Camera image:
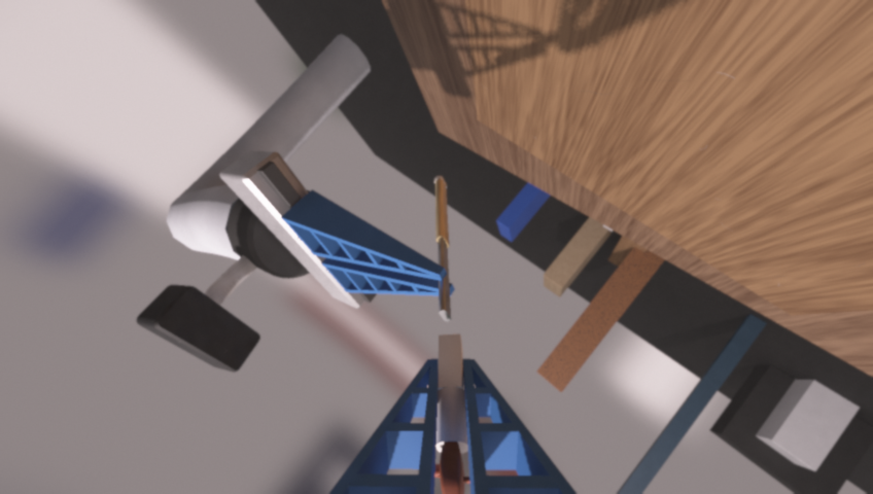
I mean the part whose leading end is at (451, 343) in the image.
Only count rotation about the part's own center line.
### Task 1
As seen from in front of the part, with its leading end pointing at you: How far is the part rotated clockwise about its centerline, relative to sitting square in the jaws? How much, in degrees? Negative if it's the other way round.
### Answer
+5
